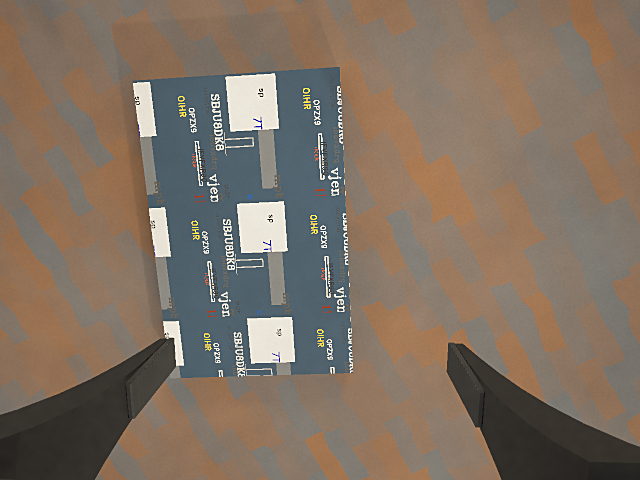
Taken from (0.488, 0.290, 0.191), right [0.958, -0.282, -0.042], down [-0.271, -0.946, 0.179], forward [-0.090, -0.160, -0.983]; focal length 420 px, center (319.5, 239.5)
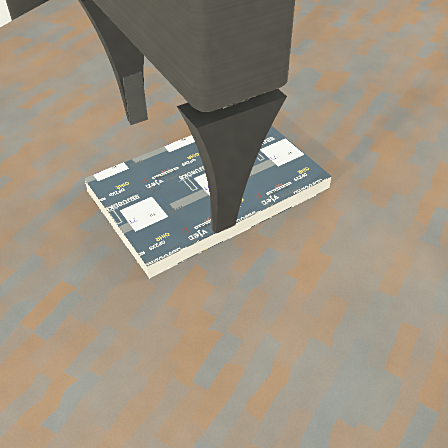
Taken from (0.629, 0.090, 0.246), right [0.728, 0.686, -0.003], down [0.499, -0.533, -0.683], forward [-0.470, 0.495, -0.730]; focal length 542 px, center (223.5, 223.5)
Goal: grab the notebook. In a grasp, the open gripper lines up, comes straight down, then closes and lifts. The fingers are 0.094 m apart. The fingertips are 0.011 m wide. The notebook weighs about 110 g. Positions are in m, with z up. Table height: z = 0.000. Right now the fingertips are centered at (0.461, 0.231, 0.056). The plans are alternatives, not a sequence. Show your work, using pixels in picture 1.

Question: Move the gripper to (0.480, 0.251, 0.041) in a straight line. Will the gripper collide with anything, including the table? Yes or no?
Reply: Path of the gripper's tip: (309, 354) to (344, 274)
Height above the table: 0.056 m to 0.041 m
Nothing is in the way.
Answer: No

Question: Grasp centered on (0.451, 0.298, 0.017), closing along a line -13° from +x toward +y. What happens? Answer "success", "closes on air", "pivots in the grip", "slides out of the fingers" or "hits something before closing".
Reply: Open fingertips: (134, 177) and (358, 163)
Their height above the table: 0.017 m
Way in: clear.
Between the pads: nothing. They close 0.005 m short of it.
Answer: closes on air

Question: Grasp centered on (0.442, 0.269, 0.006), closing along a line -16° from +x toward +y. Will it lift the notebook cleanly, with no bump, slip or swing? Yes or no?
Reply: Open fingertips: (150, 239) and (356, 240)
Their height above the table: 0.006 m
Way in: clear.
The fingers overlap it by 0.005 m from their tips.
Width at the pads: 0.086 m
Once gripped, the pads press on it head-on.
Weight: about 110 g
Center of mass: (251, 232), 0.003 m horizontally from the middle of where it's gripped
The pads can hold that.
Answer: Yes
